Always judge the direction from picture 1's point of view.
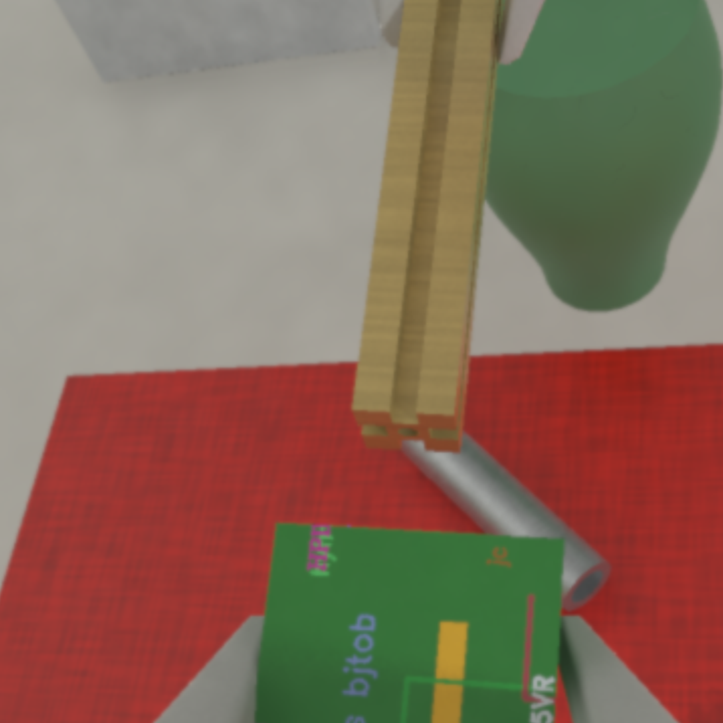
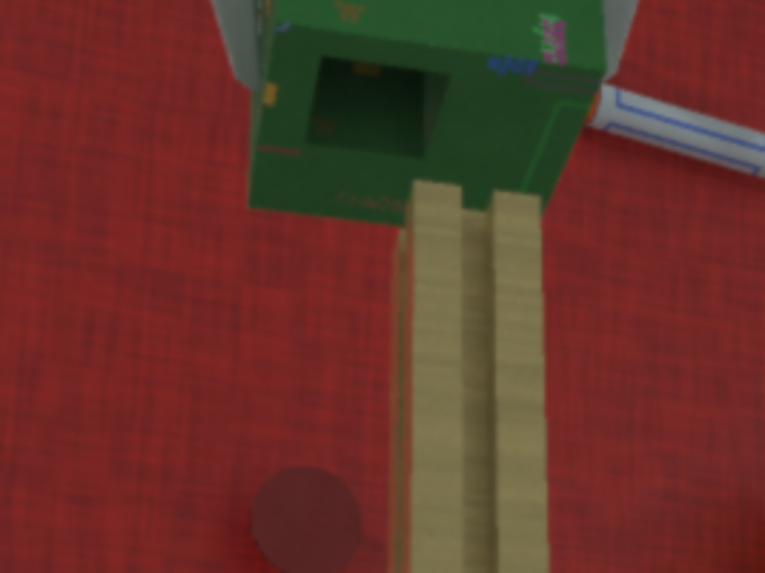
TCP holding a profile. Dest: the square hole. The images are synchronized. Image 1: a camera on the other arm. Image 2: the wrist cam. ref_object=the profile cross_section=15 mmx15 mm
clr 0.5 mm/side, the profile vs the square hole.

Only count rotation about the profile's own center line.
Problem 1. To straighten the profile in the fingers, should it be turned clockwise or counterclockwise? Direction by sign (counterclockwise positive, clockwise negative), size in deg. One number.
-13
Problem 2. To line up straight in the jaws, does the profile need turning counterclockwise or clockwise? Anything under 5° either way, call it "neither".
clockwise
